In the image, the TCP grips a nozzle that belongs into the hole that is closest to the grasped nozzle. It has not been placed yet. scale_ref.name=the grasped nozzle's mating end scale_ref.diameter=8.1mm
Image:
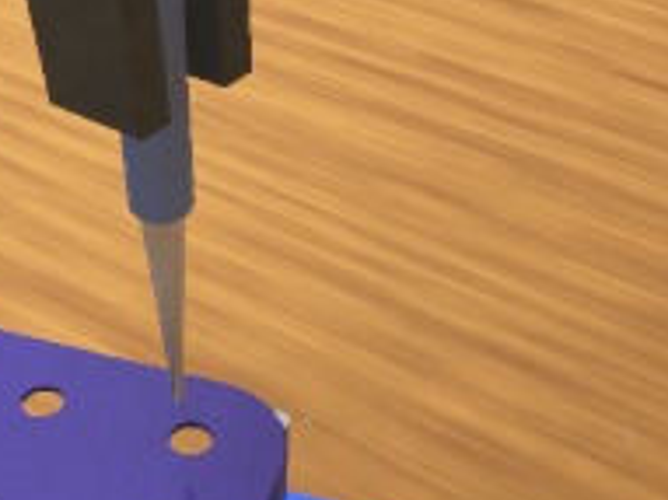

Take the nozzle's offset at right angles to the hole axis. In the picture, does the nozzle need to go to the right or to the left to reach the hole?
It needs to go to the right.

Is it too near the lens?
No

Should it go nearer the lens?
Yes

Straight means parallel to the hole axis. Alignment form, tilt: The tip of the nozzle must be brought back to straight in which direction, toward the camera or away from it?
The tip must be brought back 2° toward the camera.
